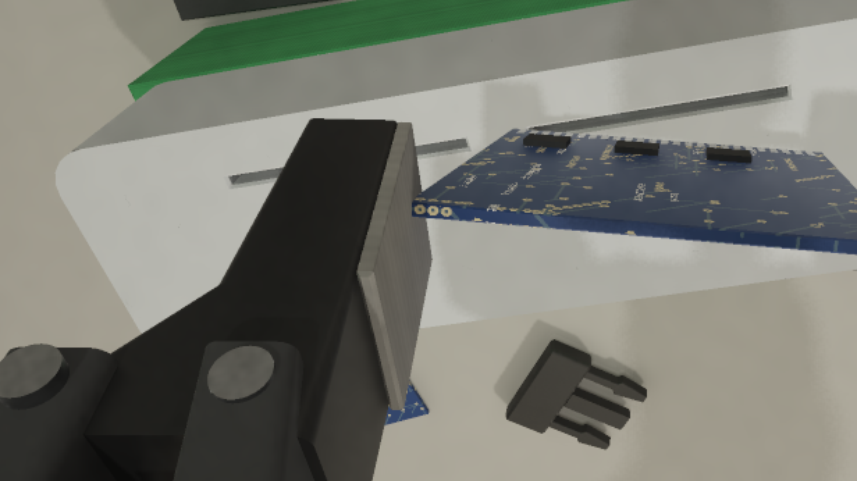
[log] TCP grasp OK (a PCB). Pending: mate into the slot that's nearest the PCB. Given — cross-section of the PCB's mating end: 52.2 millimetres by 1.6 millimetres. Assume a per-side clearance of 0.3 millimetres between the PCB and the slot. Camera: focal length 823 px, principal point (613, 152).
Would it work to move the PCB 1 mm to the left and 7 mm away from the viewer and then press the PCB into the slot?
No. Tilt the PCB's rear end 2 deg to the right and 19 deg away from the viewer, pivoting on its leading end. Twist it 13 deg anticlockwise, as seen from its rear end. Then make that move, and push it straight in.

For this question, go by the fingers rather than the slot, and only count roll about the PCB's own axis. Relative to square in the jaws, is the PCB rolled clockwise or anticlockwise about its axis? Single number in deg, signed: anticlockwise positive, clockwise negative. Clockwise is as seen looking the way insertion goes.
-2

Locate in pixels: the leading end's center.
(665, 144)

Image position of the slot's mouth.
(656, 113)

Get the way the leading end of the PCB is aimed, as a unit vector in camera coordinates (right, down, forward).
[0.09, -0.17, 0.98]

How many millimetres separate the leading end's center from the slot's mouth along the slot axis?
26 mm

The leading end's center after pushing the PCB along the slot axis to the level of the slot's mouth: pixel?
(661, 82)
